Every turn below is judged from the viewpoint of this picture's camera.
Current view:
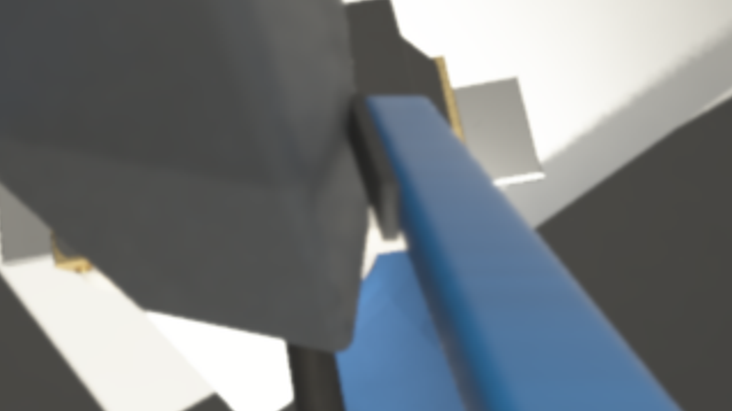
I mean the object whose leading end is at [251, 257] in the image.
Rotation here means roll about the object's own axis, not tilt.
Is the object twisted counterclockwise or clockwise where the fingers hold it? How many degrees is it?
clockwise, 13°
